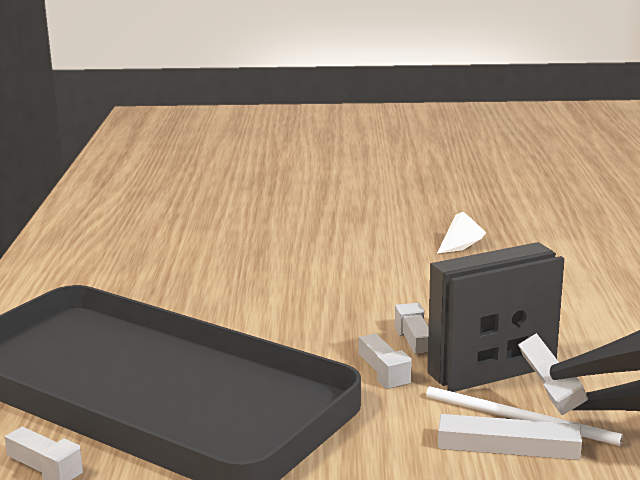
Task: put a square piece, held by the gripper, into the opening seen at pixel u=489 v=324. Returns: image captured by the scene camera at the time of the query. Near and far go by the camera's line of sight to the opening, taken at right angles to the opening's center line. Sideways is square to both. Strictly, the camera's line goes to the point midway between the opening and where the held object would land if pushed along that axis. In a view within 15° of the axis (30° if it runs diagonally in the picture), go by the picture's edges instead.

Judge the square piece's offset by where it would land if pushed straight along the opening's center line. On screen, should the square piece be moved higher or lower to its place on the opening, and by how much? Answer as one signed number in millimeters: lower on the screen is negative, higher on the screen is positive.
-5.1 mm

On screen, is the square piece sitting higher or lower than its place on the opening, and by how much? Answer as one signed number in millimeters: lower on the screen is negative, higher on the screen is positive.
+5.1 mm

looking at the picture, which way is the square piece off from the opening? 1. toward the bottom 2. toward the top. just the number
2

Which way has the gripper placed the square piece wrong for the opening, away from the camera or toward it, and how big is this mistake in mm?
Away from the camera, 5.5 mm.

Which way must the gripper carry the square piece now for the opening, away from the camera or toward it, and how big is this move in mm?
Toward the camera, 5.5 mm.

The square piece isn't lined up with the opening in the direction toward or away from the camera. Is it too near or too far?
Too far

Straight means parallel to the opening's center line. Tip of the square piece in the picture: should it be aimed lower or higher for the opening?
lower

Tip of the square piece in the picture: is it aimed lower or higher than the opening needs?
higher

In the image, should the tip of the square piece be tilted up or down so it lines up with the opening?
down

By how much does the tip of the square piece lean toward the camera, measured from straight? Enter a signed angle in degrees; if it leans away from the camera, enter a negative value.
13°

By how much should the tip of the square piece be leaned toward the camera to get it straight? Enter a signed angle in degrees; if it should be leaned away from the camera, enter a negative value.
-13°

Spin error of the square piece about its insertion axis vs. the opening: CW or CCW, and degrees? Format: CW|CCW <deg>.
CCW 30
